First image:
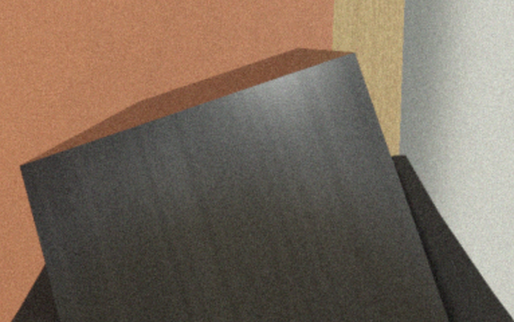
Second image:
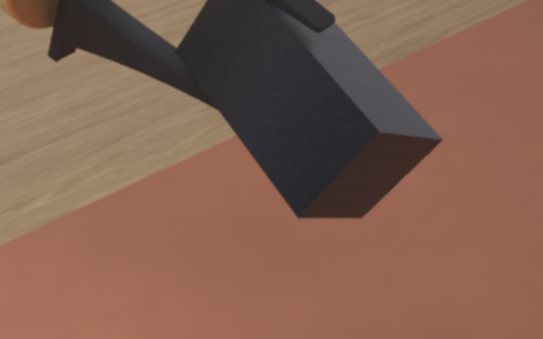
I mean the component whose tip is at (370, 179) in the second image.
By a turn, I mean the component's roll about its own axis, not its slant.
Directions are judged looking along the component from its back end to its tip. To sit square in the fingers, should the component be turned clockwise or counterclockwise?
clockwise
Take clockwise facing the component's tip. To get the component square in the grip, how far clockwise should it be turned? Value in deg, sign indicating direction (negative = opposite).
-16
